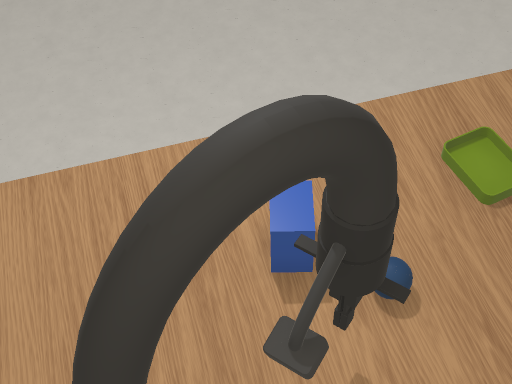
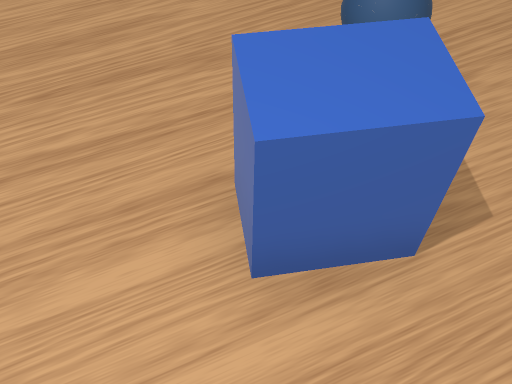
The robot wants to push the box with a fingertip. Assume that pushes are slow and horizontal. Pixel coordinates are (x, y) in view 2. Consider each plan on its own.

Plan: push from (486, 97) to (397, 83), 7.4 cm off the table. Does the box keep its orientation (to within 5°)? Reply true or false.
false

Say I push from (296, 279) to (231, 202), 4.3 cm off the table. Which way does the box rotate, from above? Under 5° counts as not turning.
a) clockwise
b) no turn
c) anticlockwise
a
